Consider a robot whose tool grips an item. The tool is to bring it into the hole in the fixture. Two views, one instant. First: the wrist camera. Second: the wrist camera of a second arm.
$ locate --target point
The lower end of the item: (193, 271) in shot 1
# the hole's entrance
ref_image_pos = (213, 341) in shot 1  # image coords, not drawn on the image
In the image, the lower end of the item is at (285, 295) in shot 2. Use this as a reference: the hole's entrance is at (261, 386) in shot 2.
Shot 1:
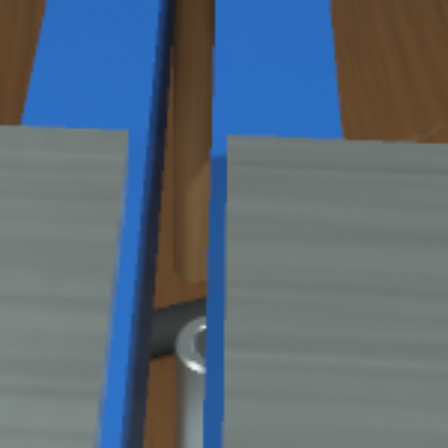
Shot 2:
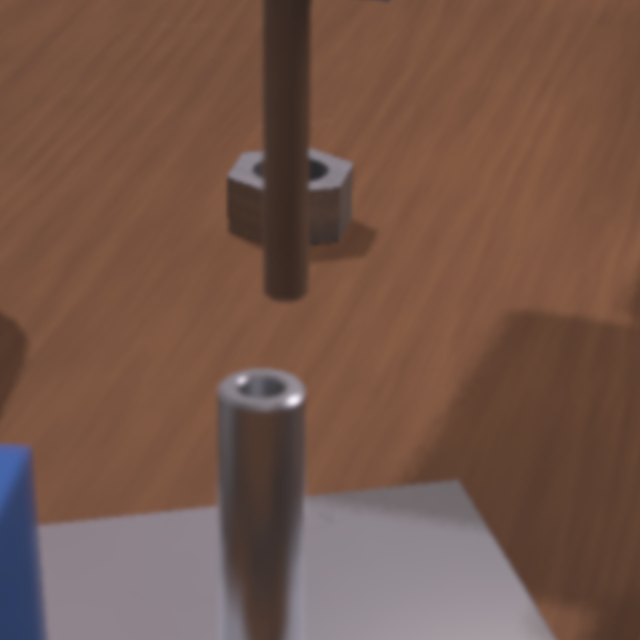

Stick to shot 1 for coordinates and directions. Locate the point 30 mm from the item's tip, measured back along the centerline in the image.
(195, 24)
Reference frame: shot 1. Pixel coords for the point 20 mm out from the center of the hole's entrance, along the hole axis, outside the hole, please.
(216, 188)
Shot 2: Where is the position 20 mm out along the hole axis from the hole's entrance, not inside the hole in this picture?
(261, 182)
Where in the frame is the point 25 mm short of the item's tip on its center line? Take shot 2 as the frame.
(286, 28)
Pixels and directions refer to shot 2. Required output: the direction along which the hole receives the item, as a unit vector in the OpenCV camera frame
[-0.02, 0.91, 0.42]
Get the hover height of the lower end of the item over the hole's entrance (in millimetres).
9.4 mm
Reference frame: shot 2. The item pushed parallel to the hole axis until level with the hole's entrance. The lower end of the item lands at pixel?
(284, 389)
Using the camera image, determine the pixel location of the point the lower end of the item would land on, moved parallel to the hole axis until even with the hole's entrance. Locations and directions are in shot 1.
(192, 341)
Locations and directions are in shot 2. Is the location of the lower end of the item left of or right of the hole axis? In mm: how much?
right, 2.1 mm
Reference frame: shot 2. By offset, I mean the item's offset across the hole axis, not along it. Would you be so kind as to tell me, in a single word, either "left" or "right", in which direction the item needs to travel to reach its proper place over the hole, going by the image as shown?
left
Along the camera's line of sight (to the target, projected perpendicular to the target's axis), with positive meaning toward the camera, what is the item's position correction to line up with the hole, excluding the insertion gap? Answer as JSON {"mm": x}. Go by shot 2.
{"mm": -0.7}
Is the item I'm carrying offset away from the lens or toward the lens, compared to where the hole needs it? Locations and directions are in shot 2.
It's offset toward the lens.
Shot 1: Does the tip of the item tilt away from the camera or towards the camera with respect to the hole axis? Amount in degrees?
0 degrees
